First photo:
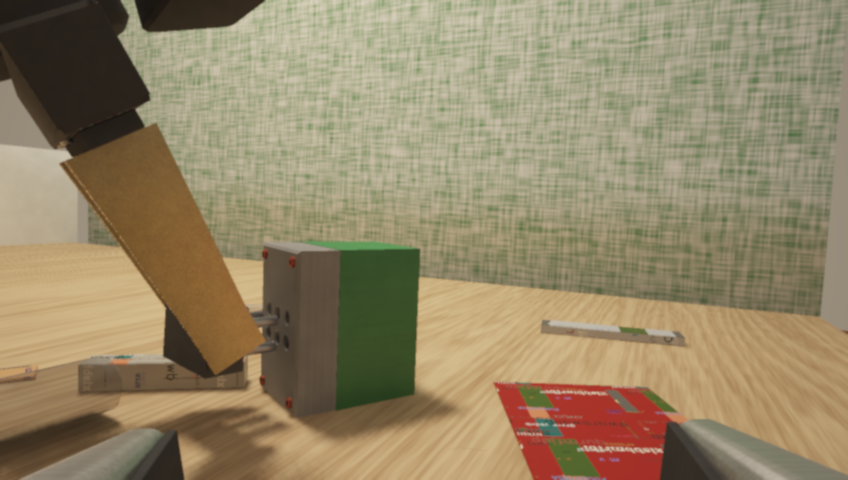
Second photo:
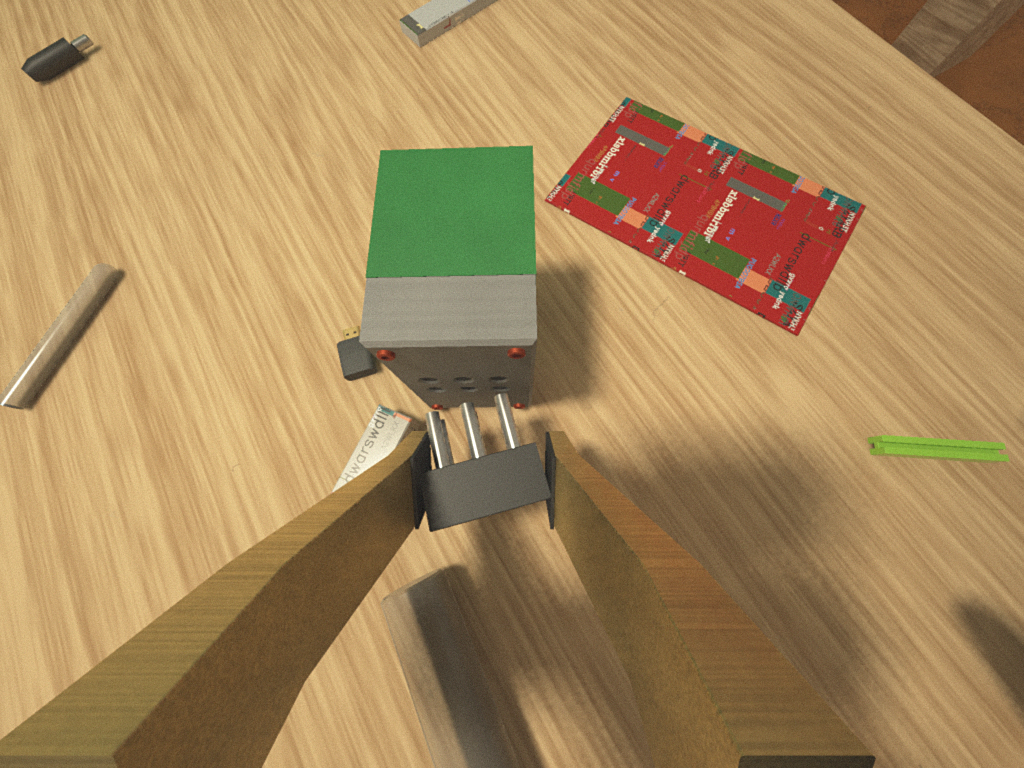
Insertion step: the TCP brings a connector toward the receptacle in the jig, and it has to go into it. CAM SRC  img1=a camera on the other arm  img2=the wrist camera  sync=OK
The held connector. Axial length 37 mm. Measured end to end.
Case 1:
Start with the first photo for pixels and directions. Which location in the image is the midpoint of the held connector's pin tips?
(259, 327)

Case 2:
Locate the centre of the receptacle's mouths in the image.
(277, 325)

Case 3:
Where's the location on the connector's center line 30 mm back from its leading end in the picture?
(199, 336)

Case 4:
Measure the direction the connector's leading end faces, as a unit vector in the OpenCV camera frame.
[0.64, 0.00, 0.77]

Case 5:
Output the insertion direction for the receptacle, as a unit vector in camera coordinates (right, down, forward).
[0.81, -0.01, 0.58]

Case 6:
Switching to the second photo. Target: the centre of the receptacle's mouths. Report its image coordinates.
(465, 385)

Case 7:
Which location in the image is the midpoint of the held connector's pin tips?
(468, 409)

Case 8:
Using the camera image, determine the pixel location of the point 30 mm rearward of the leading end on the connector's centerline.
(488, 493)

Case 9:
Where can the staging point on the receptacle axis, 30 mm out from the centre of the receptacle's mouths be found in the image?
(463, 470)

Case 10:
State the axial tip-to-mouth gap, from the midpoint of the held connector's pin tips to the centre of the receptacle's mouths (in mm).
8.8 mm

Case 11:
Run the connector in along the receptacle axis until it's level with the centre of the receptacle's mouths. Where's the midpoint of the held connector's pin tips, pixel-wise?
(469, 385)

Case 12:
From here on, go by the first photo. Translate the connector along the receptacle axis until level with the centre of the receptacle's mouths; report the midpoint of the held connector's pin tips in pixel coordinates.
(277, 326)

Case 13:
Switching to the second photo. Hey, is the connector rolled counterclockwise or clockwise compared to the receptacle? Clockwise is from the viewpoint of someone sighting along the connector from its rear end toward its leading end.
Clockwise

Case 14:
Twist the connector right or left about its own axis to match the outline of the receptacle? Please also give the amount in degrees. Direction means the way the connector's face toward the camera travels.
Left, 2°

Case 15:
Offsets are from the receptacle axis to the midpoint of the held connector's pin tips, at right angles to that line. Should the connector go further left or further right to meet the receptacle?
left

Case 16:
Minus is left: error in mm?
1.2 mm

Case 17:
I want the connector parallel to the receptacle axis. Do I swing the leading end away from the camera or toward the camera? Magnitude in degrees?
Toward, 4°

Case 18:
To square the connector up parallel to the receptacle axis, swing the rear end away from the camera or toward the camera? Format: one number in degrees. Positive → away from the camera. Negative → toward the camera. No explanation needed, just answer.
+4

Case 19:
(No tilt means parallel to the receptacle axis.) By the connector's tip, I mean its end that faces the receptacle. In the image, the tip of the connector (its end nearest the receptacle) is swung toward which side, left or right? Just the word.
left

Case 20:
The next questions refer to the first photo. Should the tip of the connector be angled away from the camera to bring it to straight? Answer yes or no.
no
